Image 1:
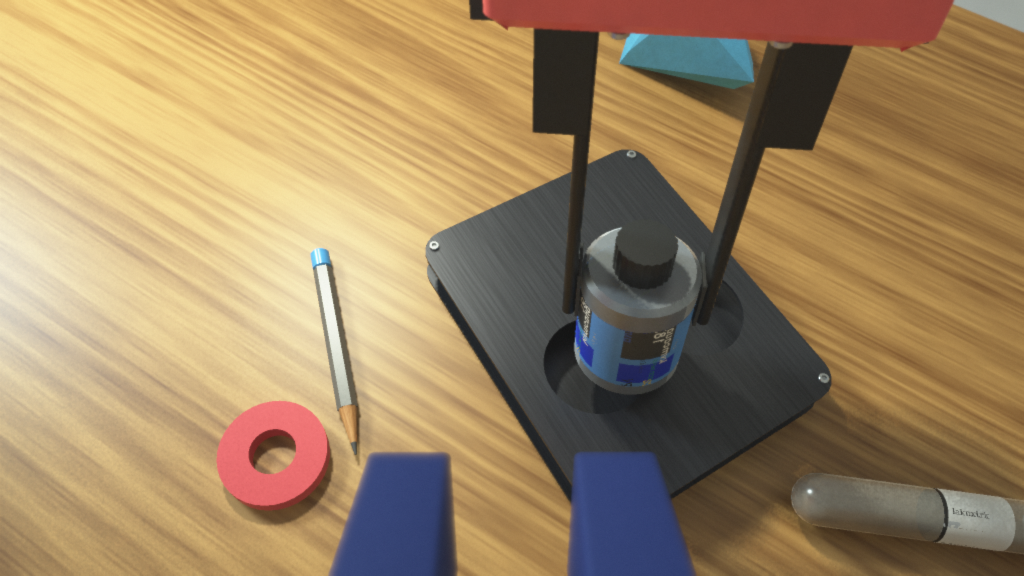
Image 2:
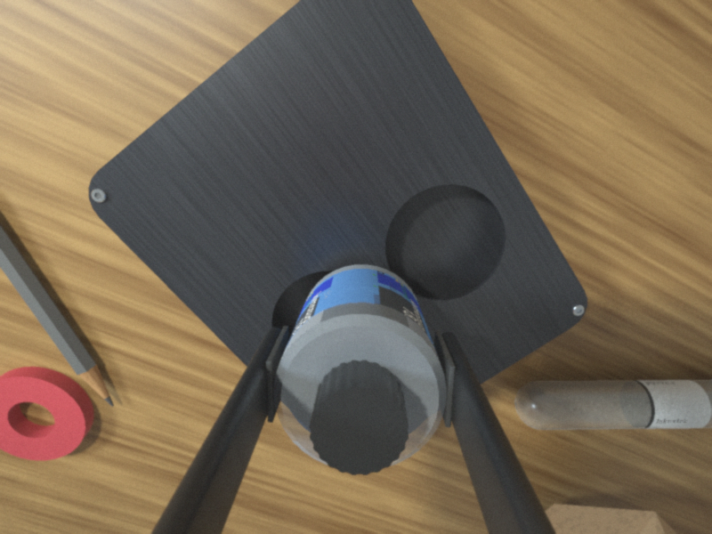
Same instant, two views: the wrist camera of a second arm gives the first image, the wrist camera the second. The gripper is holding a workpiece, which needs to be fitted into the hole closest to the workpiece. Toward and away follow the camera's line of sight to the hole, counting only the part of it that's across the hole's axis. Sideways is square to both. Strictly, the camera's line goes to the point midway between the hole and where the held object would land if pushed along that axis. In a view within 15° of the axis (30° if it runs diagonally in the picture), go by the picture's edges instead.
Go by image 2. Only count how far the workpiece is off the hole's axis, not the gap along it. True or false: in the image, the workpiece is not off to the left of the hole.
True
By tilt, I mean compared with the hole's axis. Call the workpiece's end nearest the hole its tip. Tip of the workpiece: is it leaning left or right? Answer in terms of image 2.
Right.
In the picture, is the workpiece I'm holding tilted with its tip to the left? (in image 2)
No
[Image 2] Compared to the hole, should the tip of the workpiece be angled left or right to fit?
Left.
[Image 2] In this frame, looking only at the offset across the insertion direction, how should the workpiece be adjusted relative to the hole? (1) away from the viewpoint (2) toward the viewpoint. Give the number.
1
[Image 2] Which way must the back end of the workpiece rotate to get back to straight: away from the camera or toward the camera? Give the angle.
Away from the camera, 7°
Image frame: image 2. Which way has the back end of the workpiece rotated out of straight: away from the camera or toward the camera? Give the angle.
Toward the camera, 7°
